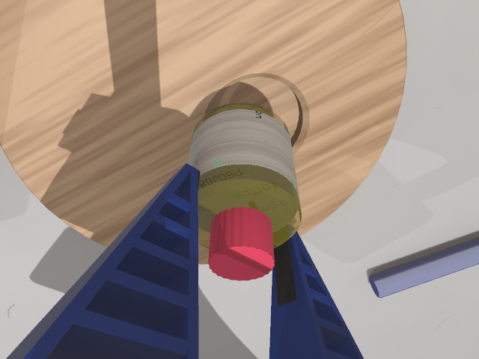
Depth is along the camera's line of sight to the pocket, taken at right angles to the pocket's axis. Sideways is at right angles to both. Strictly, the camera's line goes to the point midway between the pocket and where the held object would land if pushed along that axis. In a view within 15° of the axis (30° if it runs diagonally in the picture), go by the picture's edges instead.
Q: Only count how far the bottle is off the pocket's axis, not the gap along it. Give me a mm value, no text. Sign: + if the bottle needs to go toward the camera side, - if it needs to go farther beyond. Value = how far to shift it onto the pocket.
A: -3.6

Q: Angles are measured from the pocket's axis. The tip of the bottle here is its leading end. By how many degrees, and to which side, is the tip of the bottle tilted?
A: 14° to the right

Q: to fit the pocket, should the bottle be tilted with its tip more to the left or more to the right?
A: left

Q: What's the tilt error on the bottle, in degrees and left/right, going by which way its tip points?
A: 14° right

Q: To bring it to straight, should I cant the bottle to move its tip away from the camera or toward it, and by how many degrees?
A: Tip away from the camera, 9°

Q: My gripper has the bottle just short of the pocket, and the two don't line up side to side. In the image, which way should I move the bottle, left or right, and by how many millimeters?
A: Right, 7.2 mm
